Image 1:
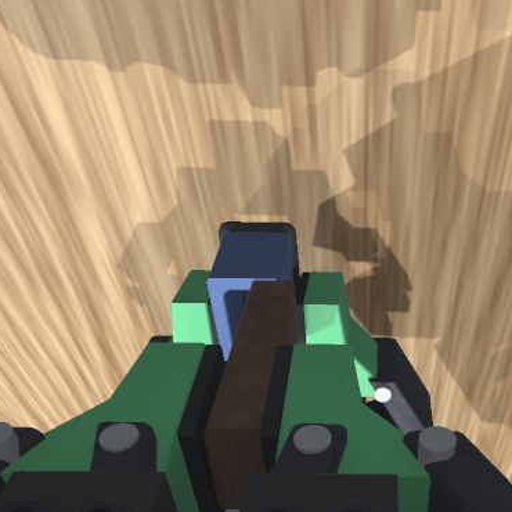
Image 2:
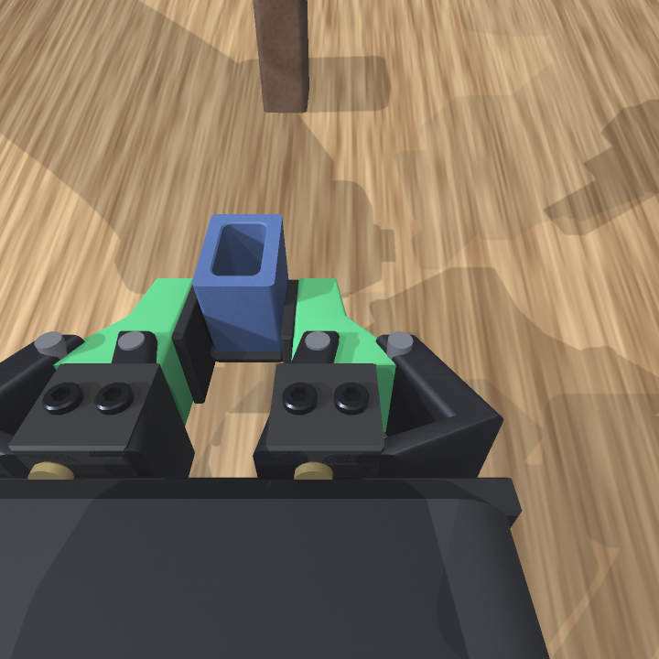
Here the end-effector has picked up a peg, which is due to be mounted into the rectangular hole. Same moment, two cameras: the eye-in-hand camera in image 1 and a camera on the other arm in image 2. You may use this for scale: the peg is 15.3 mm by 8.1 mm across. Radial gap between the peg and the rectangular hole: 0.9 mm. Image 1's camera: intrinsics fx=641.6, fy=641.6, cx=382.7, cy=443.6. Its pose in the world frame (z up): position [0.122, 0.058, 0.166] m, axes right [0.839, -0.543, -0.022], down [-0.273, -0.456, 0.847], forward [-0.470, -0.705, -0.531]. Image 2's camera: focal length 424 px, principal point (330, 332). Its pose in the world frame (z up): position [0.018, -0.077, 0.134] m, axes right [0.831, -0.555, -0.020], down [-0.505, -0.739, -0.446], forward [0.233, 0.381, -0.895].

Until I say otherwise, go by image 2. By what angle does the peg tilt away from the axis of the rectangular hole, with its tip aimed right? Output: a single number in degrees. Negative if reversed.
-1
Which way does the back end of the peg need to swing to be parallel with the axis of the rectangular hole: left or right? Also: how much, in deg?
left, 1°
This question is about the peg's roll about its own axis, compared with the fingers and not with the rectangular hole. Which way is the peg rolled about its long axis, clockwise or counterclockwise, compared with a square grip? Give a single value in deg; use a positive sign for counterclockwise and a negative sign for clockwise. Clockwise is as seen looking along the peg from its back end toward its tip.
0
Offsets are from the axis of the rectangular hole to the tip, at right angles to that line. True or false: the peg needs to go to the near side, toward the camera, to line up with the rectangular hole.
True
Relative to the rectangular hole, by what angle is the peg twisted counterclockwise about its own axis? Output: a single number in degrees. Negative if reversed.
0
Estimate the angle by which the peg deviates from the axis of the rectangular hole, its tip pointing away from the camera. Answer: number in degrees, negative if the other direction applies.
-5
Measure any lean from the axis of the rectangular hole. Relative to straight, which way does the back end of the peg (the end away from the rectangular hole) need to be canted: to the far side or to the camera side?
Camera side
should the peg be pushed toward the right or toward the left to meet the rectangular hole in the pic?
toward the left
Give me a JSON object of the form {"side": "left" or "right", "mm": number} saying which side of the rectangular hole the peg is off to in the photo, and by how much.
{"side": "right", "mm": 13.6}
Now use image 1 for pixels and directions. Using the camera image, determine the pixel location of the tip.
(276, 316)
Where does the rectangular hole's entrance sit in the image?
(249, 322)
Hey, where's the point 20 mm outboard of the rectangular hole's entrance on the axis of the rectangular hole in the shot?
(236, 376)
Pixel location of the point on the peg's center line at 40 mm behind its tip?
(244, 453)
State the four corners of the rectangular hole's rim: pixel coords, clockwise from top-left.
(222, 290), (266, 291), (274, 351), (234, 351)
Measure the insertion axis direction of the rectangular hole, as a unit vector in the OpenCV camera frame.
[0.00, -0.71, 0.70]
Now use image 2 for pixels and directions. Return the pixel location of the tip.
(287, 98)
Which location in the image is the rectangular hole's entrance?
(240, 247)
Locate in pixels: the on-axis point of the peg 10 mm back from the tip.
(284, 38)
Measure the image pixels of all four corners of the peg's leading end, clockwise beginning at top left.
(270, 86), (309, 86), (306, 113), (262, 112)
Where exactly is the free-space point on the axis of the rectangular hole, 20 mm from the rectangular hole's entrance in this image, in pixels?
(221, 158)
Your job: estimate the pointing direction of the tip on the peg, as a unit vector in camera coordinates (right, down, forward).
[-0.01, 0.69, 0.72]
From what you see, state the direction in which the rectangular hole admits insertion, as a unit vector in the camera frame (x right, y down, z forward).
[0.00, 0.63, 0.78]
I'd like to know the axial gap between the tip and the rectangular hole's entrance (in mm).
22.9 mm
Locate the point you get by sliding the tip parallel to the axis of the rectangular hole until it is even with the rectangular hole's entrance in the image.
(295, 200)
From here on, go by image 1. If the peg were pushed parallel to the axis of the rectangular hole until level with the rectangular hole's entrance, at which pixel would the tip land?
(288, 256)
